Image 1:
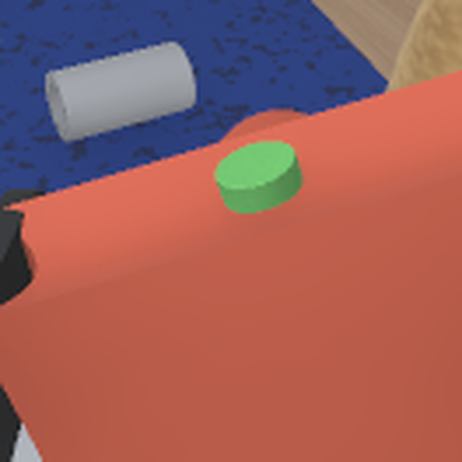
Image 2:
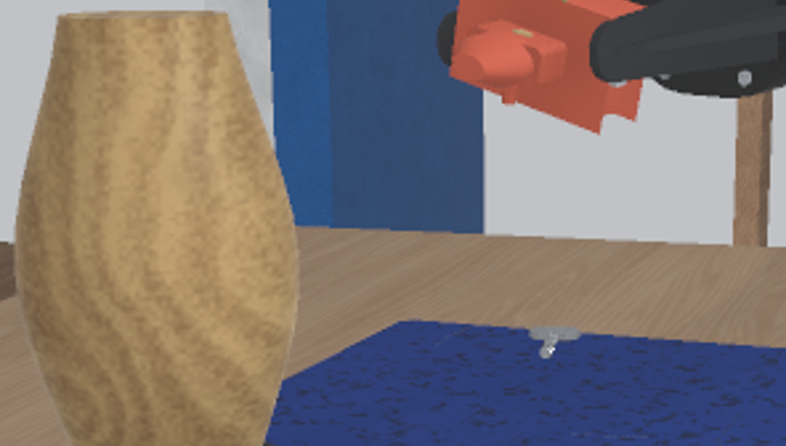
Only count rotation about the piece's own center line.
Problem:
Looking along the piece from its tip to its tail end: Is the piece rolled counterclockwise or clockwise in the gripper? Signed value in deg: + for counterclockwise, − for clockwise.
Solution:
-15
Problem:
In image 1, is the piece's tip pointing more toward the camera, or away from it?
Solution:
away
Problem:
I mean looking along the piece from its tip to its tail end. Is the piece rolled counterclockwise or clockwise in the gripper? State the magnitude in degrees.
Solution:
15° clockwise
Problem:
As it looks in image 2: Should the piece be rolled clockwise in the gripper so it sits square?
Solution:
no
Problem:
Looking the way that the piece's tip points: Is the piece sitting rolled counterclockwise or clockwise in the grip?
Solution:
counterclockwise
